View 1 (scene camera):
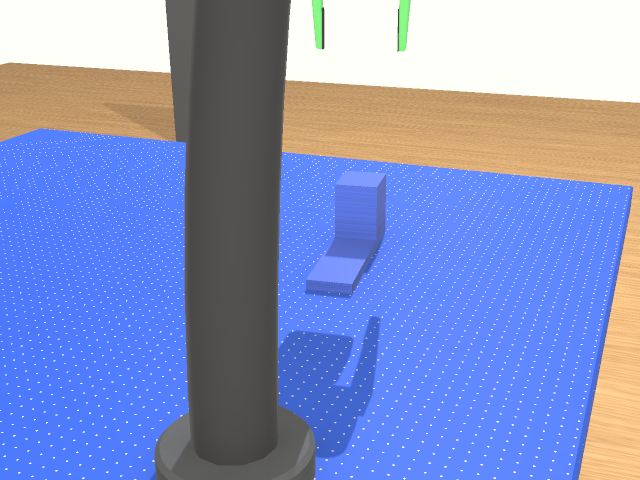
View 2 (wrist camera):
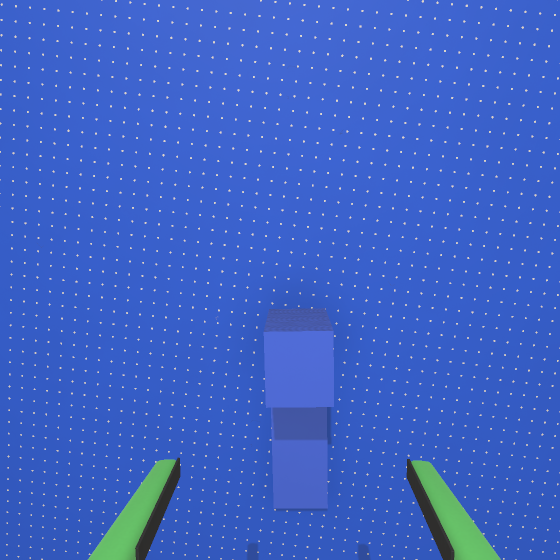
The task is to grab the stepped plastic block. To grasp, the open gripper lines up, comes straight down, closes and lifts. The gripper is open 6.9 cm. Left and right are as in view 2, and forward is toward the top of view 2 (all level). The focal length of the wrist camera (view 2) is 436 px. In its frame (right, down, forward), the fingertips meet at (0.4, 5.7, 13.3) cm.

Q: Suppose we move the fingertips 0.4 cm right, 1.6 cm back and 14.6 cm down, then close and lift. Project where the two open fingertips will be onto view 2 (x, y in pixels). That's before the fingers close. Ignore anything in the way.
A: (244, 360) and (351, 360)

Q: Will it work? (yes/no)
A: yes
